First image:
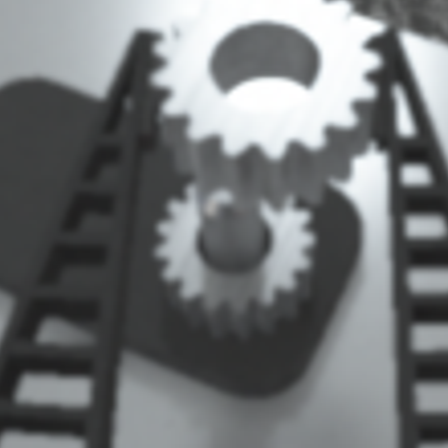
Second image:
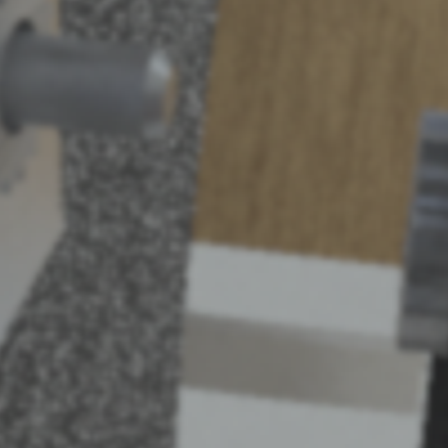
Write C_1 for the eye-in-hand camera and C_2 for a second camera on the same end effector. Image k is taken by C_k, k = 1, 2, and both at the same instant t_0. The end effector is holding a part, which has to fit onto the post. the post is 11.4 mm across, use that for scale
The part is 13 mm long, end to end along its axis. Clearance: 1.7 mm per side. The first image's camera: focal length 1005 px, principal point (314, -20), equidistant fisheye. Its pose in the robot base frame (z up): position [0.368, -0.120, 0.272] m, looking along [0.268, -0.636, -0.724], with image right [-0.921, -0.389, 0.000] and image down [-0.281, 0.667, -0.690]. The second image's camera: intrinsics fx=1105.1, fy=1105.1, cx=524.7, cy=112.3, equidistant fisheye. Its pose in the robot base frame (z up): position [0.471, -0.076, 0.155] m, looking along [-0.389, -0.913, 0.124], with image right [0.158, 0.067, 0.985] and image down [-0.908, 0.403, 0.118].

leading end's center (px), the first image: (269, 123)
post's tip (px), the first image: (226, 184)
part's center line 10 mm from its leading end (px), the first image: (266, 78)
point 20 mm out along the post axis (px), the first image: (217, 114)
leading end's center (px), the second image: (408, 229)
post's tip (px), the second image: (170, 96)
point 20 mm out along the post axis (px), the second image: (333, 115)
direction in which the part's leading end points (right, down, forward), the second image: [-0.99, -0.12, -0.12]
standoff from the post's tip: 30 mm
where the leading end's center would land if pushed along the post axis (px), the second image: (159, 199)
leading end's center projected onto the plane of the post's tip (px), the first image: (276, 231)
